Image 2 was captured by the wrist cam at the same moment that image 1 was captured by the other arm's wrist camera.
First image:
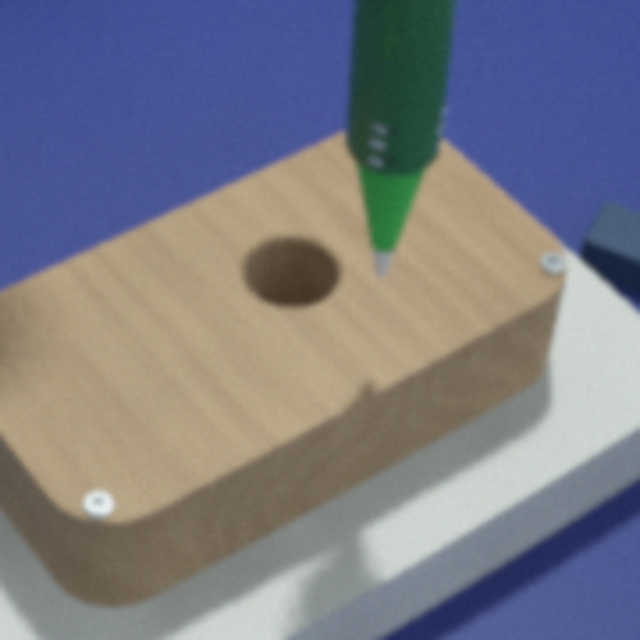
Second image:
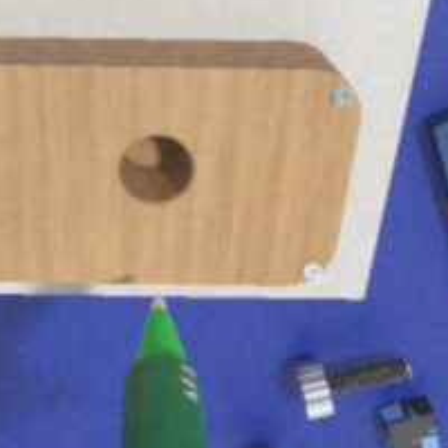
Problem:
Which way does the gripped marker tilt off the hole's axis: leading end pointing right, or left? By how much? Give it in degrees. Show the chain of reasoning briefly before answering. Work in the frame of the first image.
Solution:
Leading end at (380,274)
50 mm back along its center line: (401,47)
If it were straight, that would be at (405,39)
The difference has a component of 3.6 px left
At about 6.69 px/mm, that's 3.6 / 6.69 = 0.5 mm
Its rear end leans asin(0.5 / 50) = 1° that way, so its leading end points right
Answer: 1° right
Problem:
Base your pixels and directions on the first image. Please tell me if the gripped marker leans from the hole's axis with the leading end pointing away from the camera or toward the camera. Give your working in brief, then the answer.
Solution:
If it were straight, the gripped marker would be seen about 45° from end-on
It's seen about 42° from end-on
Its rear end leans 45 - 42 = 3° toward the camera, so its leading end points away from the camera
Answer: away
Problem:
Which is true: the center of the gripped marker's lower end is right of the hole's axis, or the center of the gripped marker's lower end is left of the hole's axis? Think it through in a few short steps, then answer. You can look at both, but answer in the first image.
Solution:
Leading end at (380,274), hole at (291,270)
Gap along the axis ≈ 18.3 mm
Pushed straight in, it lands at (372,348)
Its miss has a component of 87.9 px right
Scale that way ≈ 5.62 px/mm
Offset = 87.9 / 5.62 = 15.6 mm
Answer: right
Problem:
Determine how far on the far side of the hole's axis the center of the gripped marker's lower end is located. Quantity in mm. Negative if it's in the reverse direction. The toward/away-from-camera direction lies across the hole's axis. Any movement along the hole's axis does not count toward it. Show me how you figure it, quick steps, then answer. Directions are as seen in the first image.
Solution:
The first image: leading end at (380,274), hole at (291,270)
The second image: leading end at (158,295), hole at (155,171)
Let g be the gap along the axis, d the offset away from the first image's camera, and s the offset to the right in the first image
s ≈ 15.6 mm
In the first image it looks 0.3 mm out along the axis: 0.7 g + 0.71 d - 0.02 s = 0.3
In the second image it looks 28.4 mm out along the axis: 0.41 g - 0.59 d + 0.7 s = 28.4
Solving: g = 18.1 mm, d = -17.0 mm
Answer: -17.0
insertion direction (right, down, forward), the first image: [0.06, 0.73, 0.68]
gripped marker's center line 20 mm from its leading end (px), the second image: (160,350)
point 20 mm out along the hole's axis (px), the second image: (160,209)
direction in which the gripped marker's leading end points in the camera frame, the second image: [0.04, -0.53, 0.85]
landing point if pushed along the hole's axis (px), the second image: (154,255)
